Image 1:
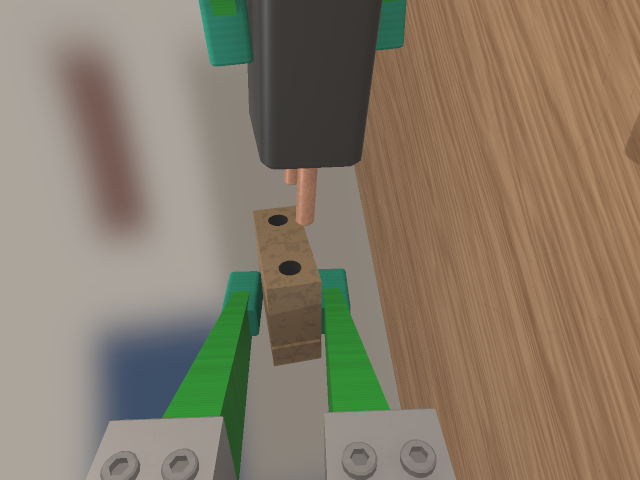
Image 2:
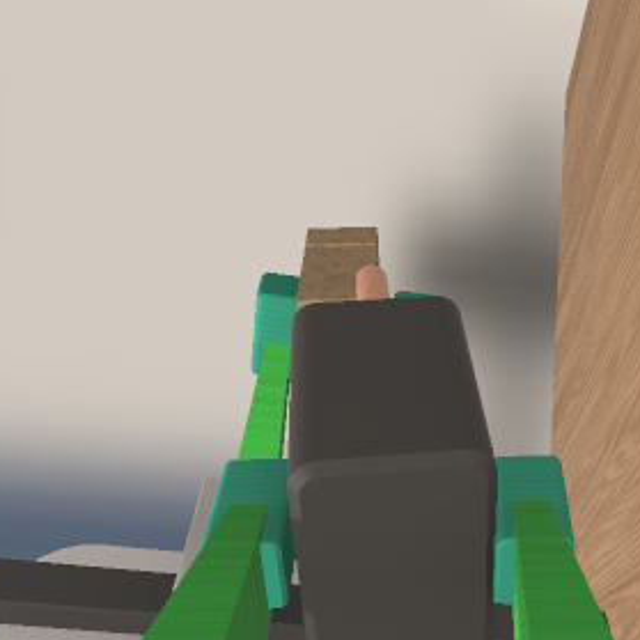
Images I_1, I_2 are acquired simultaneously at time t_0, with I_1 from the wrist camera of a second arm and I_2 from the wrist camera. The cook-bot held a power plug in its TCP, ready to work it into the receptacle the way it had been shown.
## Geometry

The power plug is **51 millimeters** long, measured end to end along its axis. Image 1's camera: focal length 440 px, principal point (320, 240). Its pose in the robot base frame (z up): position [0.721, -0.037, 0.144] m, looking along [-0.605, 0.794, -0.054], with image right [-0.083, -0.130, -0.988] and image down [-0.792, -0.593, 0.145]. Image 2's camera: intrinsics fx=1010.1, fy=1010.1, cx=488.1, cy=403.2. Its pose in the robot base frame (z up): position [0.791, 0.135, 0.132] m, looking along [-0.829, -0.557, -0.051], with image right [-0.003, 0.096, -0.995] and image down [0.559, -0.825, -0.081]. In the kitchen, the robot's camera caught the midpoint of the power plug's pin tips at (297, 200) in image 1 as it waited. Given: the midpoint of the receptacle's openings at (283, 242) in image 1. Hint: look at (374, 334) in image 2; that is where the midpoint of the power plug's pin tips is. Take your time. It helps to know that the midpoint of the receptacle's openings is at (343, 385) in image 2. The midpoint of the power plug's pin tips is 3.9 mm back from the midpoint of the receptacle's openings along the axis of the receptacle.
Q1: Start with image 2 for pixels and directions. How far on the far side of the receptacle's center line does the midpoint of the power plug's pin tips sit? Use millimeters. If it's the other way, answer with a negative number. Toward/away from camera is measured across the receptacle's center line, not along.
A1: -11.9
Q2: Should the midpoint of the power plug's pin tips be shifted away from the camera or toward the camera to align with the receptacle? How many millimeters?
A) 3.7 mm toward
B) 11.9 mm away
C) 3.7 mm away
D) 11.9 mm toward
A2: B
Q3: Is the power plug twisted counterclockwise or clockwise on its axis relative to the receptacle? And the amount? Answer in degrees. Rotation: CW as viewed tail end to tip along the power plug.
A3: 0 deg
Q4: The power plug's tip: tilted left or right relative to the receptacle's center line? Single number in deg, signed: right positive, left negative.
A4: -4
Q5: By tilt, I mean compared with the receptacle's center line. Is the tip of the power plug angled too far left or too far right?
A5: Too far left
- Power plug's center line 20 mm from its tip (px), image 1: (300, 125)
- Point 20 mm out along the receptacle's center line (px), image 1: (278, 165)
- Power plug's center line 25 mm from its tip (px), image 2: (384, 436)
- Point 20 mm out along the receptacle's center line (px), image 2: (338, 464)
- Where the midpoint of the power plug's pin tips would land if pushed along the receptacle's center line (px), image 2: (375, 321)
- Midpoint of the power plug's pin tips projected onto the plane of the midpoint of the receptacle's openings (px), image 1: (298, 213)
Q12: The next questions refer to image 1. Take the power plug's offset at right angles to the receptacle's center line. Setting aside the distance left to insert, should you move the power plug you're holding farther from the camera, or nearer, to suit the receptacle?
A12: Nearer
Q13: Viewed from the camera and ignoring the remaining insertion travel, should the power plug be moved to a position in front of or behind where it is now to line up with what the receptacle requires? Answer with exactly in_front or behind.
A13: in_front
